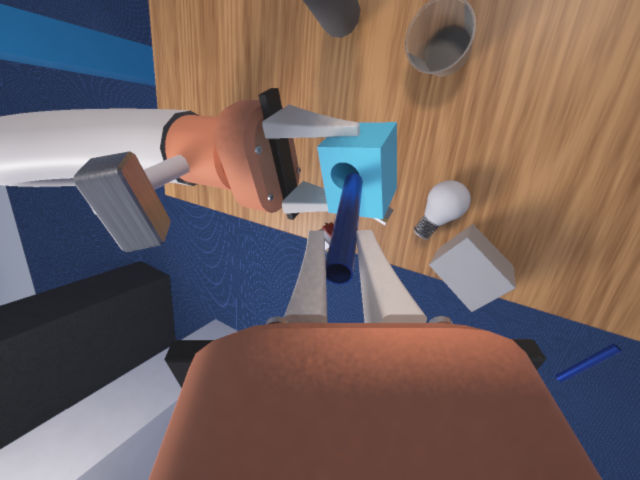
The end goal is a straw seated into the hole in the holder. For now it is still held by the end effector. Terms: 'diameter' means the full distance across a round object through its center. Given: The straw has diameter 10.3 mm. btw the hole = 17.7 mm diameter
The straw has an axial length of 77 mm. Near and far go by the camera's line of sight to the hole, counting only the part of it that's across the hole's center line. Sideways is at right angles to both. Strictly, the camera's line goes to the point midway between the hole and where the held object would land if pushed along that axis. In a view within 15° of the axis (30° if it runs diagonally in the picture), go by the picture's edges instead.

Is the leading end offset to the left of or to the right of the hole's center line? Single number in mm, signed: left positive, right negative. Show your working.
Leading end at (353,182), hole at (345,176)
Gap along the axis ≈ 2.5 mm
Pushed straight in, it lands at (354,179)
Its miss has a component of 9.9 px right
Scale that way ≈ 1.78 px/mm
Offset = 9.9 / 1.78 = 5.6 mm
Answer: -5.6
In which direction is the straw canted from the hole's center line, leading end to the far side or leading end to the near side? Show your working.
Leading end at (353,182)
50 mm back along its center line: (345,231)
If it were straight, that would be at (316,239)
The difference has a component of 19.4 px to the near side
At about 1.6 px/mm, that's 19.4 / 1.6 = 12.1 mm
Its rear end leans asin(12.1 / 50) = 14° that way, so its leading end points to the far side
Answer: far side
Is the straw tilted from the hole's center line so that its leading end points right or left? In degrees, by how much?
left, 9°
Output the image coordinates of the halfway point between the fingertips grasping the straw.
(340,234)
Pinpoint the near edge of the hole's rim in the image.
(352,165)
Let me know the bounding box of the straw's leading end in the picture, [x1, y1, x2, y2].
[344, 173, 362, 190]
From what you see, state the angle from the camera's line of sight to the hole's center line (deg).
36°
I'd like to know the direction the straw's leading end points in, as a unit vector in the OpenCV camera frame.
[0.16, -0.57, 0.81]
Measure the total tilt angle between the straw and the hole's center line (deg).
17°
